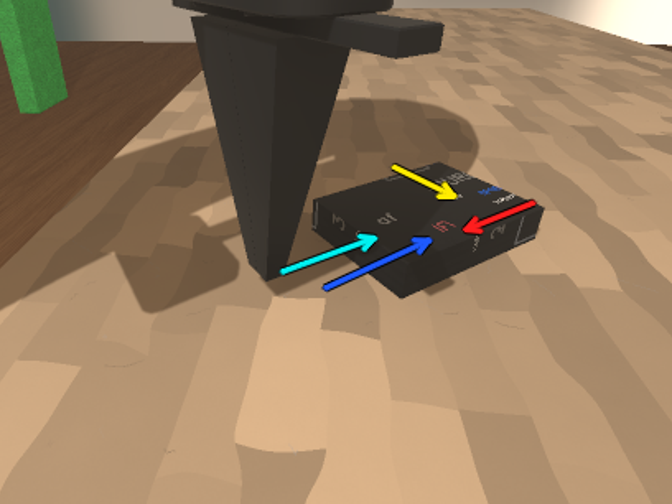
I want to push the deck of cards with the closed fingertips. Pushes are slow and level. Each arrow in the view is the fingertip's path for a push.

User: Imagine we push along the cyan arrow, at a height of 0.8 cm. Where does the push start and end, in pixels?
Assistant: From (282, 271) to (374, 238)

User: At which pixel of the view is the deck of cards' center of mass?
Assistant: (423, 219)

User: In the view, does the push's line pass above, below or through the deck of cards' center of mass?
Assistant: Through it

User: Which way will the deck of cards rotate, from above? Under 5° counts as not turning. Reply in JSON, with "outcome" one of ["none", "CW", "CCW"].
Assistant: {"outcome": "none"}
